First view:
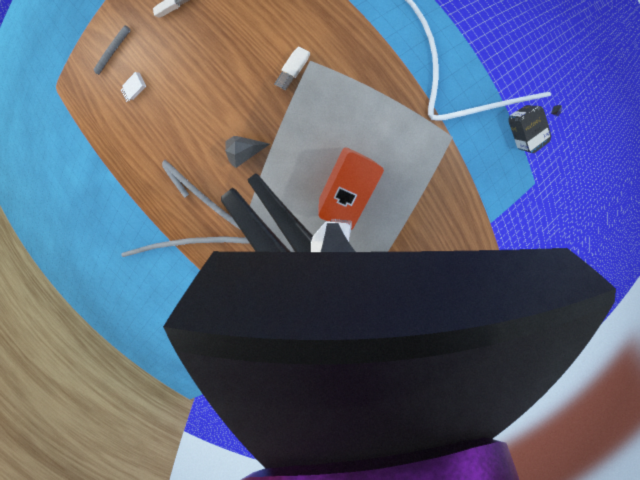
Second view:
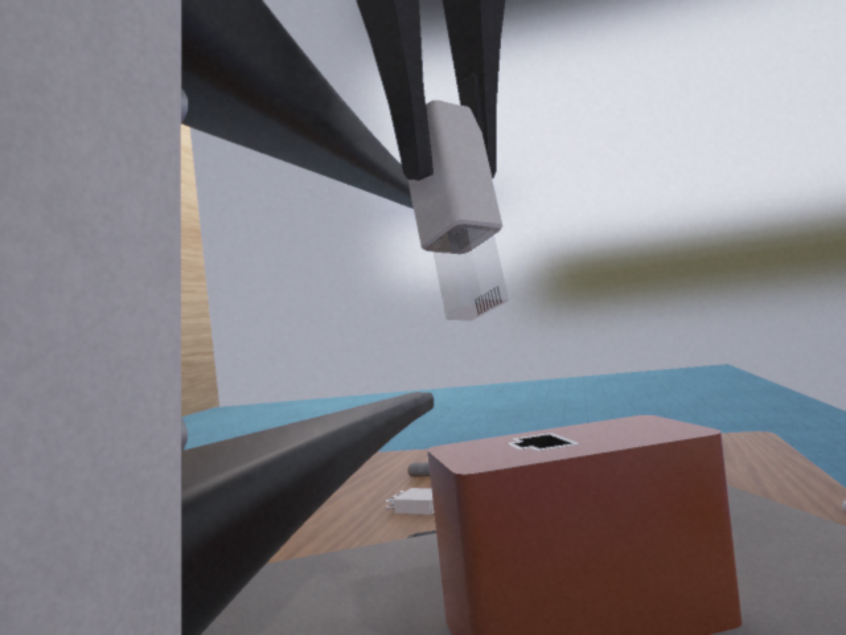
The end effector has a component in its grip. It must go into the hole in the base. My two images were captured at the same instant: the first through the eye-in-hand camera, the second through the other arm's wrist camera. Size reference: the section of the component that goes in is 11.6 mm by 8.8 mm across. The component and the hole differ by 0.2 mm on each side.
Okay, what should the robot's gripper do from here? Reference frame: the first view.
Swing the component's tail end 12.9 degrees right and 9.8 degrees away from the camera, pivoting on its tip. Turn it 24.1 degrees clockwise, as seen from its tail end. Shift the component 6.9 mm right and 8.1 mm towards the camera. Then slide it straight in.
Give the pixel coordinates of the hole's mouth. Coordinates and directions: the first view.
(345, 196)
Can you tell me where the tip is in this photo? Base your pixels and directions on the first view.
(341, 224)
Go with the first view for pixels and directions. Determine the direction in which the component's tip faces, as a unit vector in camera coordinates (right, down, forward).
[0.26, -0.34, 0.90]
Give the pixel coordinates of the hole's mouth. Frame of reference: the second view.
(544, 441)
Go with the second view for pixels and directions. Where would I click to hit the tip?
(477, 311)
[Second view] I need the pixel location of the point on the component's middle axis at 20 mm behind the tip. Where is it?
(457, 217)
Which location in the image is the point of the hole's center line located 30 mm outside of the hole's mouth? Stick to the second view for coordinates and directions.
(527, 288)
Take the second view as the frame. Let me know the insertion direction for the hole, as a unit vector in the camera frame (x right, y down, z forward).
[0.11, 0.99, 0.00]
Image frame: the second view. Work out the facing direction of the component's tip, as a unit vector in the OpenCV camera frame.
[0.18, 0.95, -0.27]
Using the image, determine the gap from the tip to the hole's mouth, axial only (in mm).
26.7
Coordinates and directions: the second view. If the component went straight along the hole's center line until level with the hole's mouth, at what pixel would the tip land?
(492, 449)
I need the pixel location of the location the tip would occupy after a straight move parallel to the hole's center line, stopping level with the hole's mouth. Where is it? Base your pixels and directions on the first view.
(338, 209)
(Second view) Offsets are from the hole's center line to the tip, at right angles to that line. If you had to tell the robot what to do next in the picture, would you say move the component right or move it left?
I'd say move it right.
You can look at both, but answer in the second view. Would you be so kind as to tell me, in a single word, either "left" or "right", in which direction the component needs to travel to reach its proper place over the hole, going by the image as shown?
right
